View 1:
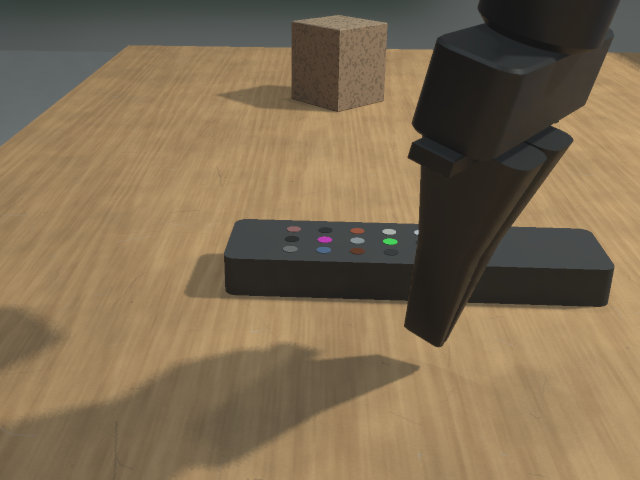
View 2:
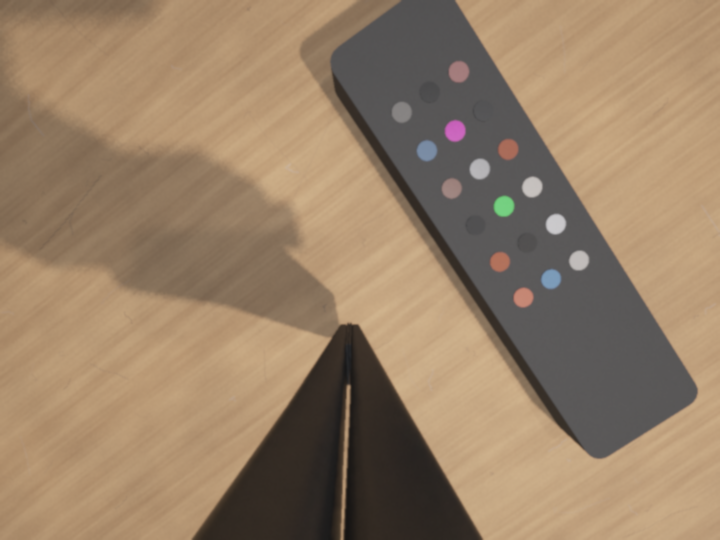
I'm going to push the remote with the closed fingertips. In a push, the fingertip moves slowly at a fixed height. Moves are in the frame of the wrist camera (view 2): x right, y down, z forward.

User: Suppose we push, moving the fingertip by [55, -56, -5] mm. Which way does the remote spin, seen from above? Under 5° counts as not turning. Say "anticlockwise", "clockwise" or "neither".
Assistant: clockwise
